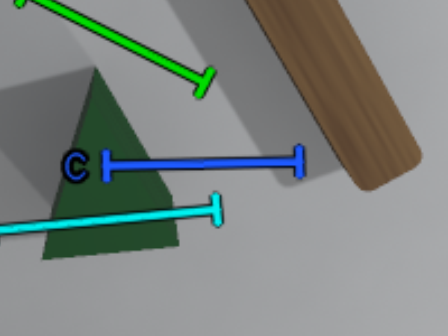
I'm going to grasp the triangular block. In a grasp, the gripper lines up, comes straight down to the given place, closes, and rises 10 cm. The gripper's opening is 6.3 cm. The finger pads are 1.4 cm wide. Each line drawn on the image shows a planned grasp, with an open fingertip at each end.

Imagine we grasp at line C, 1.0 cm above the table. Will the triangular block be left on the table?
Yes.
